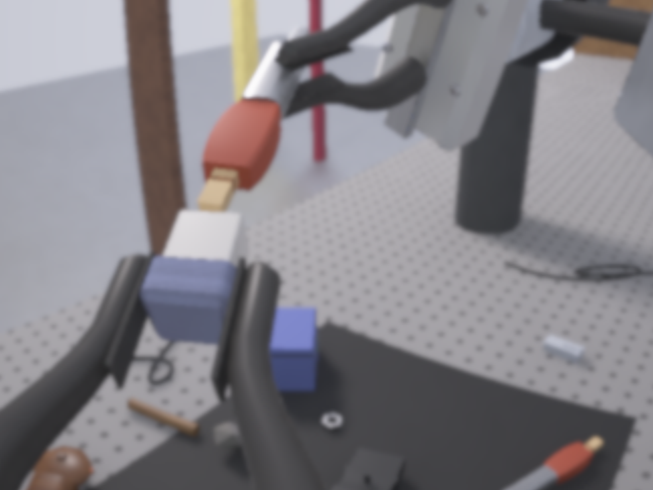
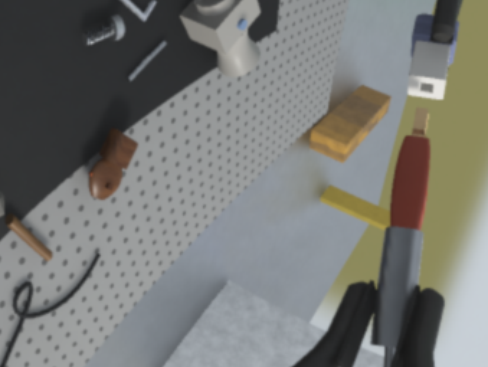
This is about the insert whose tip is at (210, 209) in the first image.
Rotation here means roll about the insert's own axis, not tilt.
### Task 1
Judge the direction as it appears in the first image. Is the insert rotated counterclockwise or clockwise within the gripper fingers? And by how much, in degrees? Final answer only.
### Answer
13 degrees counterclockwise

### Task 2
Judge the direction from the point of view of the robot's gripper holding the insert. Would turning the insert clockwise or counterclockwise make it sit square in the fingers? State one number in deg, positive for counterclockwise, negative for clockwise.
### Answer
13
